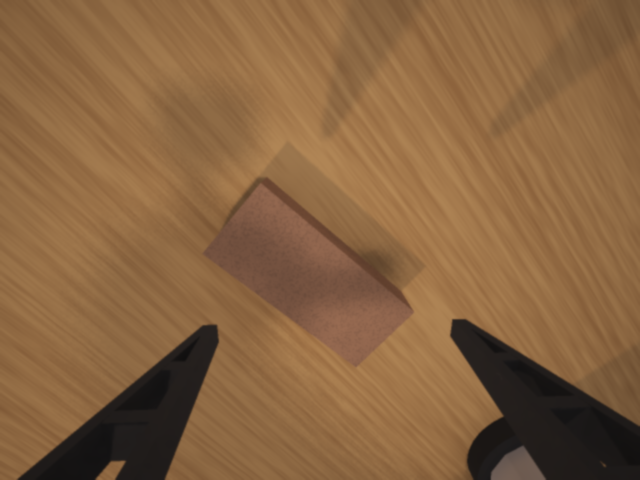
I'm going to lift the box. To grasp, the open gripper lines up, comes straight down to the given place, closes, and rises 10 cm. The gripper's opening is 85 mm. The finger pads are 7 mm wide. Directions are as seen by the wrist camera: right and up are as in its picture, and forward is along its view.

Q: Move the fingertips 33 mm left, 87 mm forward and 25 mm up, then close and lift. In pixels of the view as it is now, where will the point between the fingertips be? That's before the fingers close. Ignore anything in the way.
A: [277, 252]

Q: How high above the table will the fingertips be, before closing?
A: 6 mm

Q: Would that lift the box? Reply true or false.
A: false

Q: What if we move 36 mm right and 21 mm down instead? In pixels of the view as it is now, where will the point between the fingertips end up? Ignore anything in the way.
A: [435, 387]

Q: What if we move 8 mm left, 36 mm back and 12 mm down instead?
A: [311, 420]

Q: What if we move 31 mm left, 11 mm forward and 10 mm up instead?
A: [256, 297]
